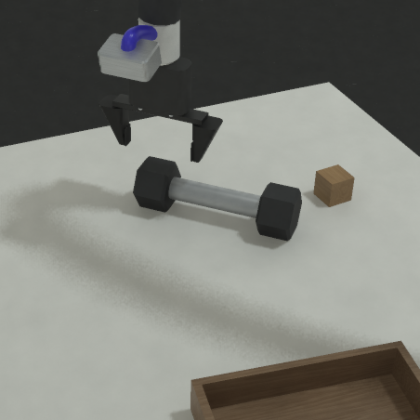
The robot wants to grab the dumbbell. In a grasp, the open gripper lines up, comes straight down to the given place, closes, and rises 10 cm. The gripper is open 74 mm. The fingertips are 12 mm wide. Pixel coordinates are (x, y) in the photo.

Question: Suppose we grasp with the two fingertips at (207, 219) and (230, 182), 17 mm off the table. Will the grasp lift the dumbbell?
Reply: Yes.
